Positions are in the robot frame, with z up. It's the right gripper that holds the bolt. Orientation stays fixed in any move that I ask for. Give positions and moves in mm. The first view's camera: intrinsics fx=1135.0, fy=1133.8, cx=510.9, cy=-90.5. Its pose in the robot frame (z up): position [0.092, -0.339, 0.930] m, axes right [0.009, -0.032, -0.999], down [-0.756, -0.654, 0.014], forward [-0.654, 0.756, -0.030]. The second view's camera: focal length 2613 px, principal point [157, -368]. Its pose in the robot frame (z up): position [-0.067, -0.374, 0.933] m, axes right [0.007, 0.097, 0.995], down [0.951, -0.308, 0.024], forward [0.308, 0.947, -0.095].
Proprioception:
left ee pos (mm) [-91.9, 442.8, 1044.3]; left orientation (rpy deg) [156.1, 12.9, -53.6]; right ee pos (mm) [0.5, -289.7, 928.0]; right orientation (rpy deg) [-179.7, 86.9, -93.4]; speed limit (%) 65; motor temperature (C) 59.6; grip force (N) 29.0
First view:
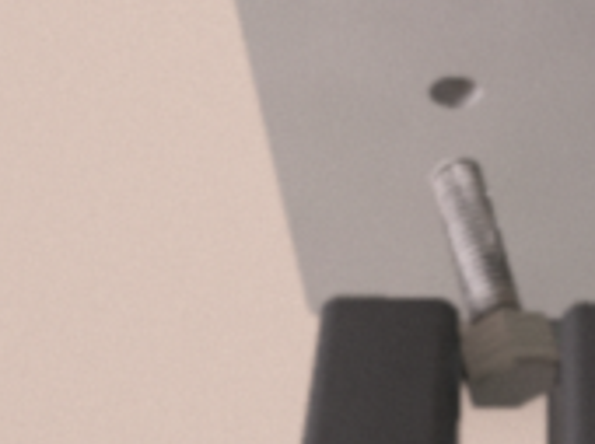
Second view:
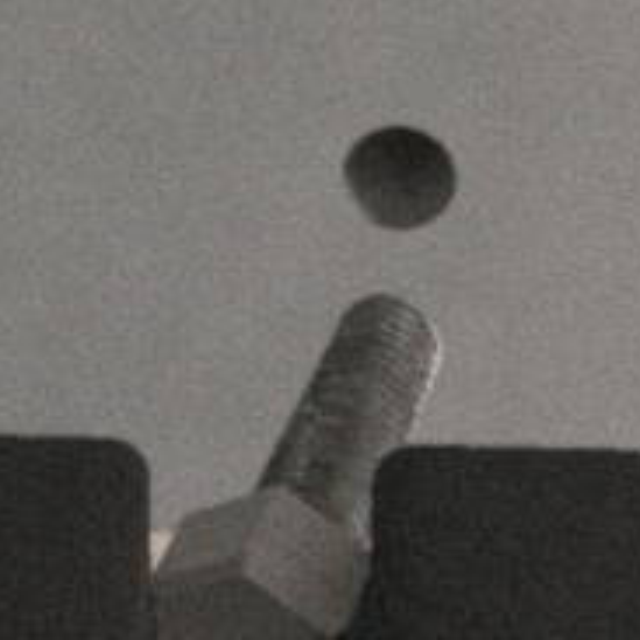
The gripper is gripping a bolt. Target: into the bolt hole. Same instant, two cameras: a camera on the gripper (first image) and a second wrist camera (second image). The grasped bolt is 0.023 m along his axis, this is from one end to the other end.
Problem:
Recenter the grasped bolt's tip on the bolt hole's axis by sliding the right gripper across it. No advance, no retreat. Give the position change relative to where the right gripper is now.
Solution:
[-2.2, 0.1, 0.2]
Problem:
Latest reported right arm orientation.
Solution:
[-179.7, 86.9, -93.4]
